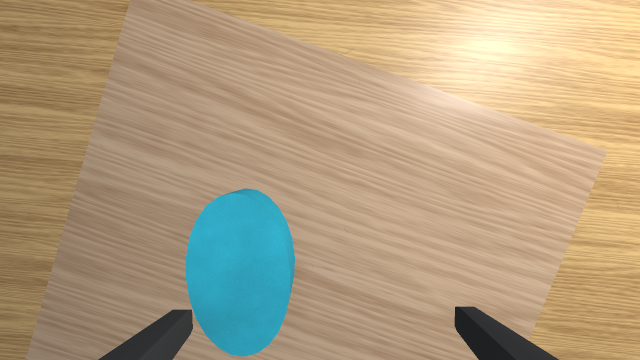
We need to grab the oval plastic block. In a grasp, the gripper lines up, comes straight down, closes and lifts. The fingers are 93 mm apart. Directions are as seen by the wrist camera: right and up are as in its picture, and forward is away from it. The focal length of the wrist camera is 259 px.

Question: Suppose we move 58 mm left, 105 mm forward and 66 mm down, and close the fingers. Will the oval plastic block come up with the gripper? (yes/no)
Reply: no
